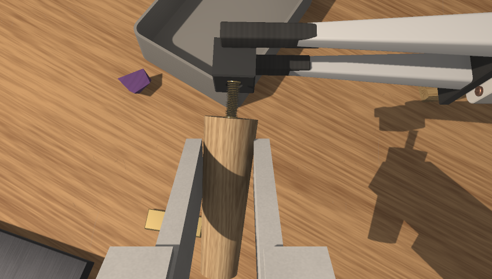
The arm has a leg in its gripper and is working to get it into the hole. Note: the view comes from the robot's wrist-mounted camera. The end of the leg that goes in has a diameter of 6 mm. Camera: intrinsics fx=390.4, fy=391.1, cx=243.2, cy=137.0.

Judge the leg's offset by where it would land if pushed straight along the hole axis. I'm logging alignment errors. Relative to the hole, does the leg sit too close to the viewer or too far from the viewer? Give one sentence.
It sits too close to the viewer.

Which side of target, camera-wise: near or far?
Near.

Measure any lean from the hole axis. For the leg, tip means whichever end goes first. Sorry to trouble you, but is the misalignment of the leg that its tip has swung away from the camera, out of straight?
No

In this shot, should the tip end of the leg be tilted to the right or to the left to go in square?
It should be tilted to the left.
